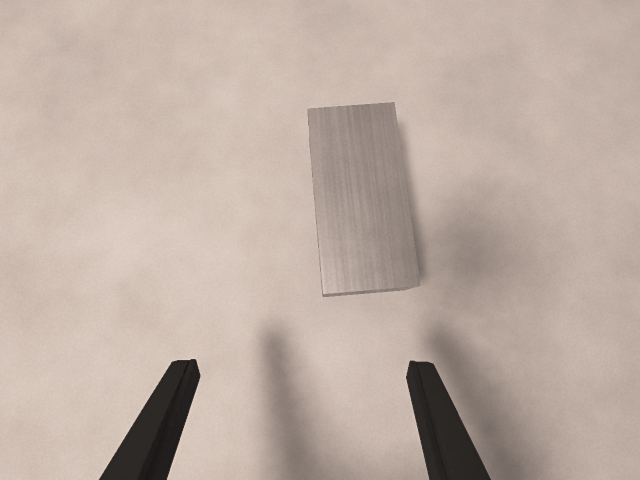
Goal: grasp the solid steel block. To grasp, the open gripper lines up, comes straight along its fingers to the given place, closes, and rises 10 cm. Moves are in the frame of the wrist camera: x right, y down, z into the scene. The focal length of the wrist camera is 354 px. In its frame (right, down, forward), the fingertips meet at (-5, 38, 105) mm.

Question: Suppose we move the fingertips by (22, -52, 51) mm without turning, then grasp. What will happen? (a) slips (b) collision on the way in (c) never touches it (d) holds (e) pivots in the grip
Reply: d
